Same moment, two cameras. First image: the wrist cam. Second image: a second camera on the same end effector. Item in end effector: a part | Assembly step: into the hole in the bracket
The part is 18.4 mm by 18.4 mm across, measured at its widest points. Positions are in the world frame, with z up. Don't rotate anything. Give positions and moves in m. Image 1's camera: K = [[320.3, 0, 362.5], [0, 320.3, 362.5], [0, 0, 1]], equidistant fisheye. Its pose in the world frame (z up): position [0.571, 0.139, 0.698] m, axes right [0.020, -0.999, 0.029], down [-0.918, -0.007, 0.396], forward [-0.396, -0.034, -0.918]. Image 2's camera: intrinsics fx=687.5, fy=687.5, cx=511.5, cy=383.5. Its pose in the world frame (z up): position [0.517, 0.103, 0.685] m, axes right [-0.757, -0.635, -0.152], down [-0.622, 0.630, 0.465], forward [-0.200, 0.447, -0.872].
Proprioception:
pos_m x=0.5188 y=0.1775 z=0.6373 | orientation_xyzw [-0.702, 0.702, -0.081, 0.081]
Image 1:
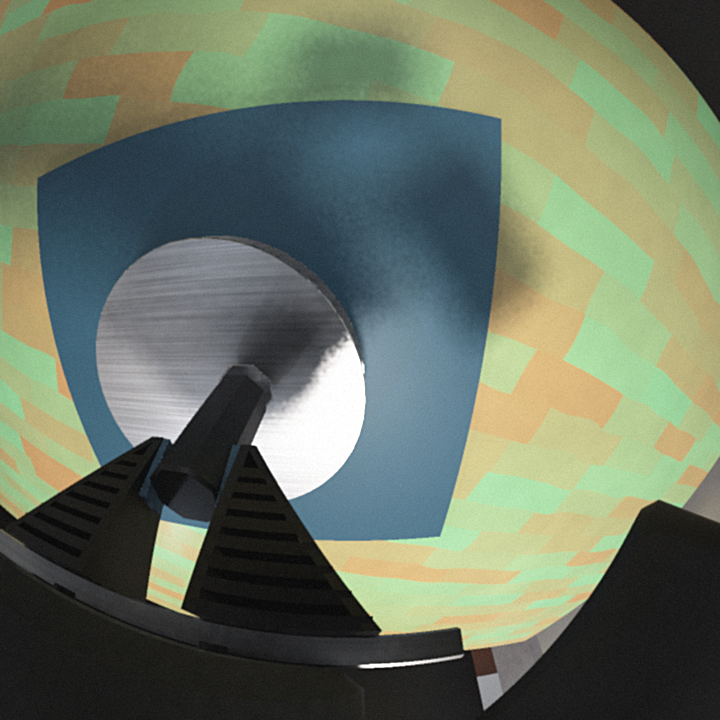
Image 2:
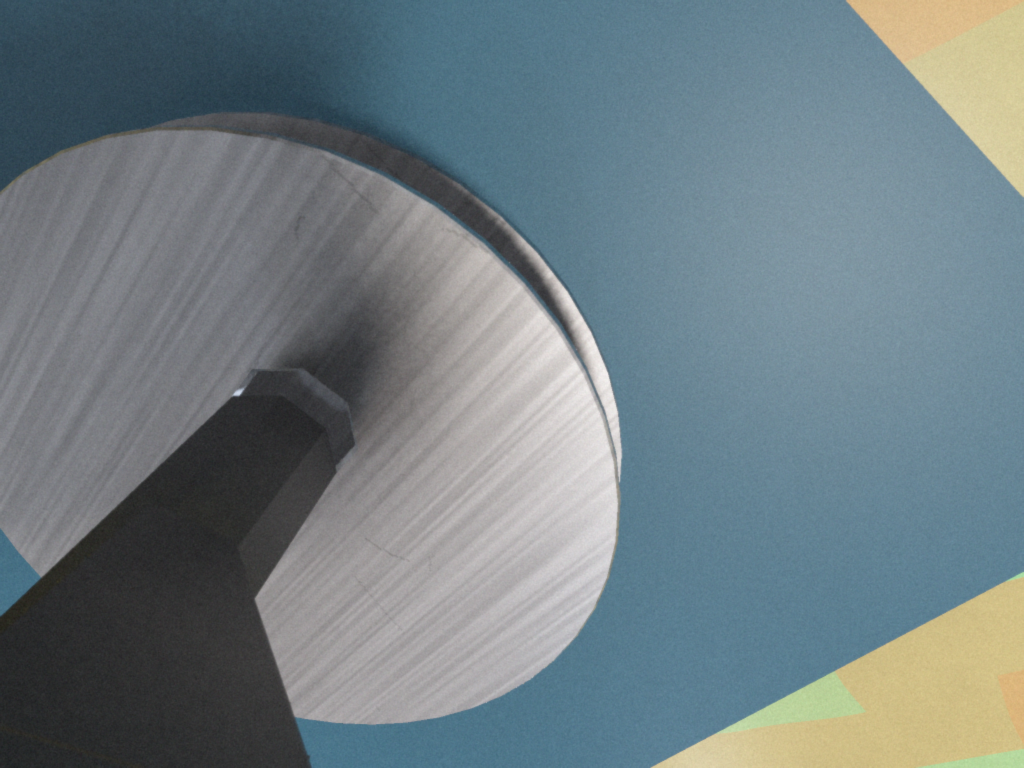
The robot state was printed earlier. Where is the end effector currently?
x=0.5188 y=0.1775 z=0.6373
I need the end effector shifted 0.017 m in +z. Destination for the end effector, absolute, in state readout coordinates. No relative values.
x=0.5188 y=0.1775 z=0.6543
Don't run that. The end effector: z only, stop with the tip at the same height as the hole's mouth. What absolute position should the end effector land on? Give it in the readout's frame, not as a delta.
x=0.5188 y=0.1775 z=0.6314
